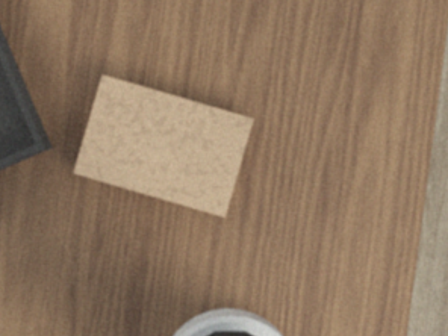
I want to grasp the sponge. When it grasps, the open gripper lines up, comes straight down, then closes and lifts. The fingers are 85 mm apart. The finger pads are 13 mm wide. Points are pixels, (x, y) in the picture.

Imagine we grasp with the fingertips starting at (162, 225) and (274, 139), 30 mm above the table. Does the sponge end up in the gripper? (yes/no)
no
